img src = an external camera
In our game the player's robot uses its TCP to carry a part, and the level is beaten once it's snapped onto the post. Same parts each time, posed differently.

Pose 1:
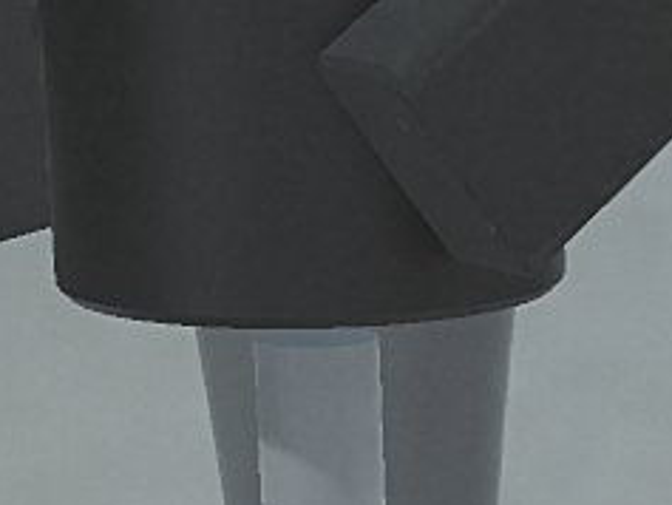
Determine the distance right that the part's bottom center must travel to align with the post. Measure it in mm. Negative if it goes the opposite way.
0.0
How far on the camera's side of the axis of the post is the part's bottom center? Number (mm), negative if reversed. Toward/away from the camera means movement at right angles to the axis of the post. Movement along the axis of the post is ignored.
0.0
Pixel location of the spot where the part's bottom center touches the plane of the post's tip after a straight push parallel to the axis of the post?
(316, 336)

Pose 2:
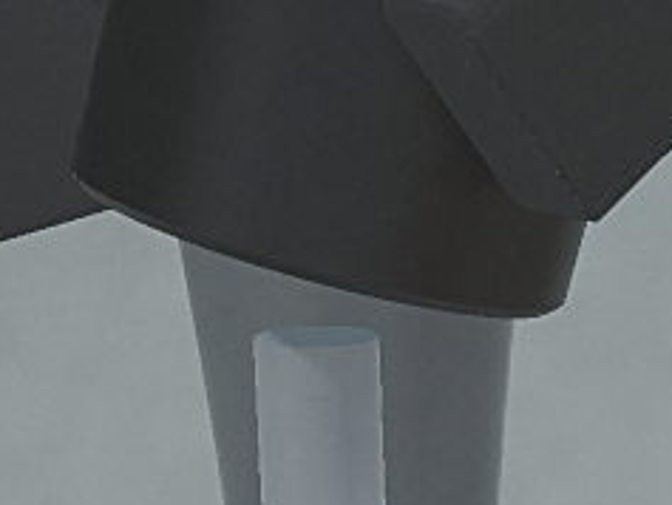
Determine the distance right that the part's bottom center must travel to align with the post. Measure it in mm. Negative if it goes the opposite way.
-0.4
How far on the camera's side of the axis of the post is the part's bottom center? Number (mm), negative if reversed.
0.0
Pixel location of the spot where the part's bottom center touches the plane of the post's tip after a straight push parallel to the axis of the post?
(322, 336)

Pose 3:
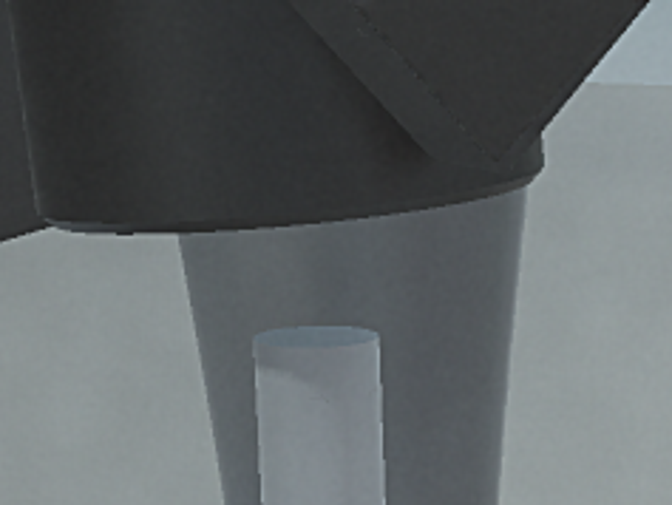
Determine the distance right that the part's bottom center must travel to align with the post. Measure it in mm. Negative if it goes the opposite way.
+0.9
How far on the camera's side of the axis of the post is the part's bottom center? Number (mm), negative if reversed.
-1.5
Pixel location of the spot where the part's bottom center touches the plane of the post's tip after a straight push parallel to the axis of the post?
(301, 332)

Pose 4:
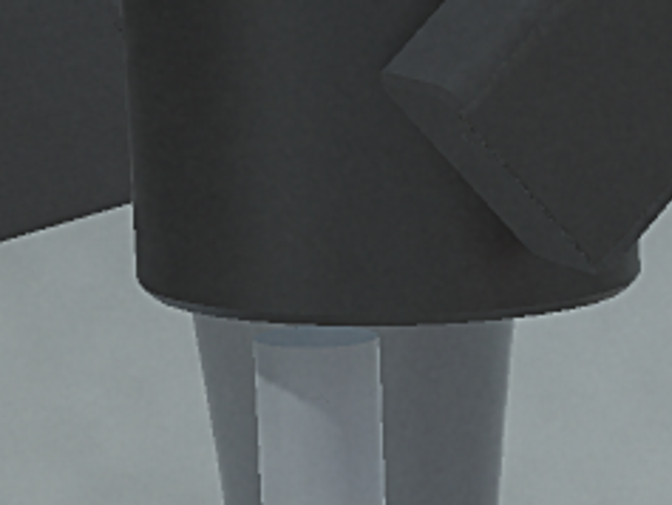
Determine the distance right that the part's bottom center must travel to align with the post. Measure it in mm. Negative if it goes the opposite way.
-5.0
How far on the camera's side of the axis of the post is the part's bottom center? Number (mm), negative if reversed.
-1.3
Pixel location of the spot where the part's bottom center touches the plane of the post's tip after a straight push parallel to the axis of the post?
(393, 331)

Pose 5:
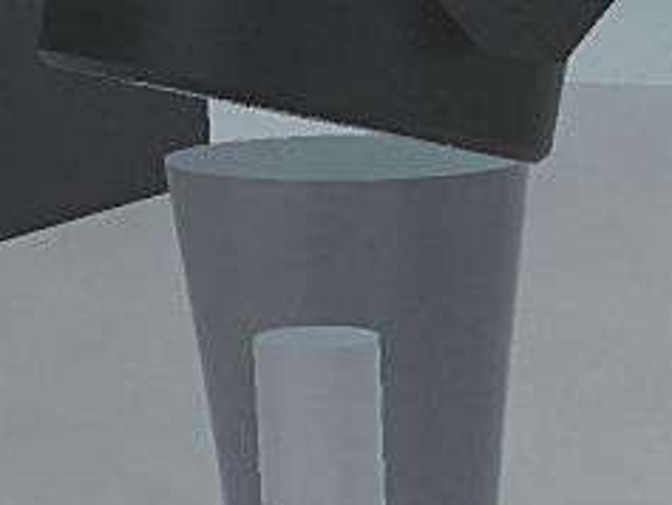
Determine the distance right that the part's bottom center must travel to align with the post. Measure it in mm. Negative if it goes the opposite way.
+0.7
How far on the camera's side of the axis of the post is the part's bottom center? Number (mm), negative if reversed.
+1.1
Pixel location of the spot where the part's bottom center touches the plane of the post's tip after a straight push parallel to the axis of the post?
(305, 340)

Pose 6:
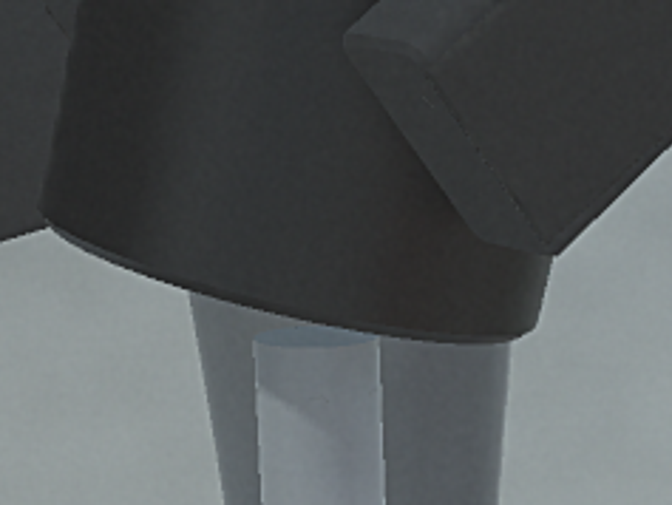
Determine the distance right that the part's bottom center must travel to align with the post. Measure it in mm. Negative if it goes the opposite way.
+1.5
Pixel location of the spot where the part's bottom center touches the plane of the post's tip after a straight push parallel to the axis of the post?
(292, 336)

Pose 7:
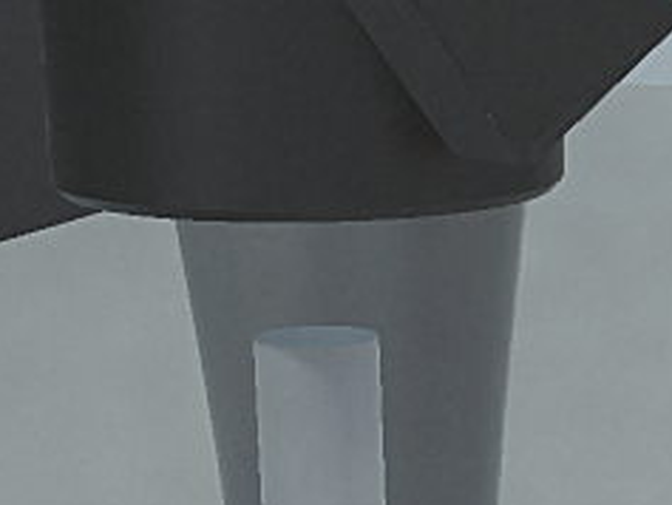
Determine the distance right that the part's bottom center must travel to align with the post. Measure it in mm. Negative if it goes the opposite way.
-0.1
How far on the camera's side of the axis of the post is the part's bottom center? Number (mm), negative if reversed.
-0.1
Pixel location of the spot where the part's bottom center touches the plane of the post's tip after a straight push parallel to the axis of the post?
(317, 336)

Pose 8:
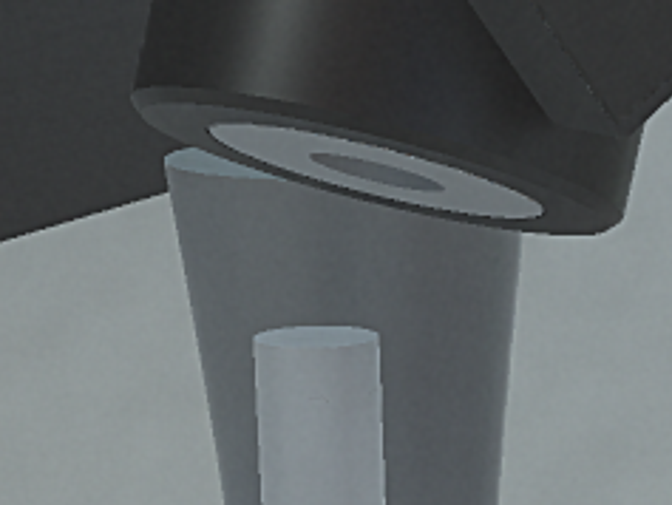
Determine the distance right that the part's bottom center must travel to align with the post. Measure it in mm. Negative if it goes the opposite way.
-4.3
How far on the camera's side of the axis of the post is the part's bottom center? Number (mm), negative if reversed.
-2.4
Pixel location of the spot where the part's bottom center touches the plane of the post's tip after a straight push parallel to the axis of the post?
(382, 328)
